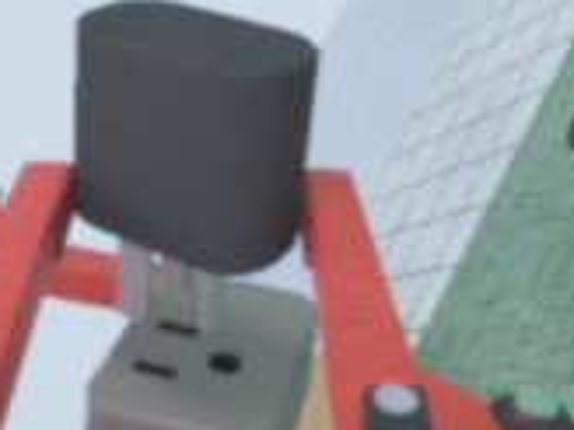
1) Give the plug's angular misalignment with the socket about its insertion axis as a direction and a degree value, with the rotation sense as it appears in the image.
clockwise 16 deg
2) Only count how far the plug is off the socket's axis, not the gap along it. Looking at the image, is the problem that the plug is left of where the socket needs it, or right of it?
It's left of it.
